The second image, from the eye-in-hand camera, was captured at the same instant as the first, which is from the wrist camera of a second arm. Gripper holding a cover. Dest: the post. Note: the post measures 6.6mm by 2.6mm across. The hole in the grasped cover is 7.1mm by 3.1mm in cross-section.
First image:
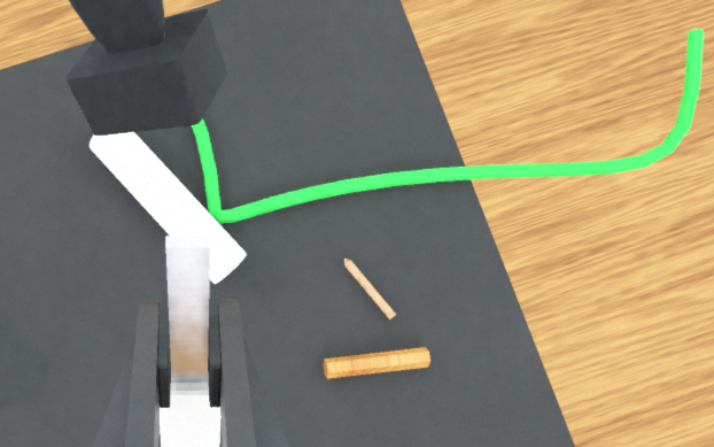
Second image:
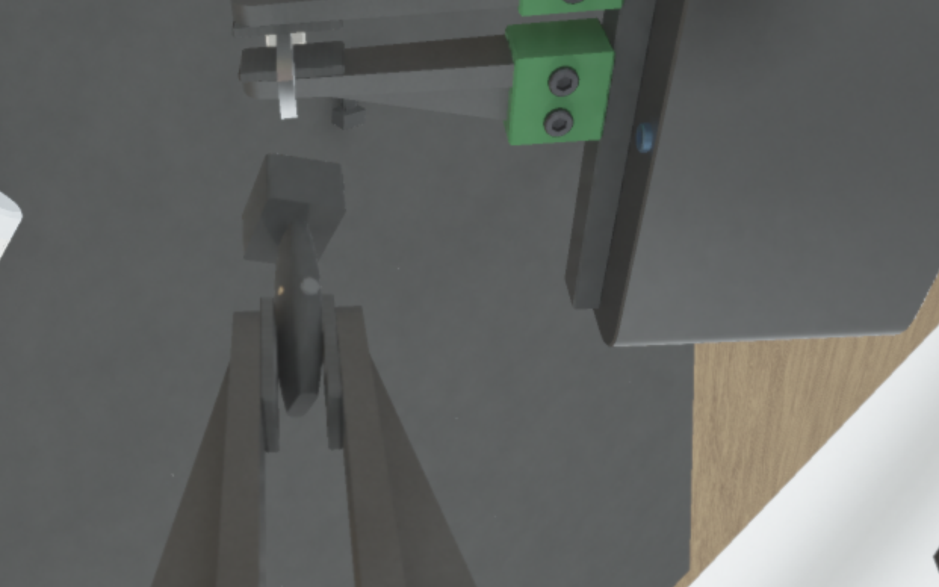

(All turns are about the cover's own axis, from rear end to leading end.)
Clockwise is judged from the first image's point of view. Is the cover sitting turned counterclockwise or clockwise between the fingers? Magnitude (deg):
clockwise, 18°
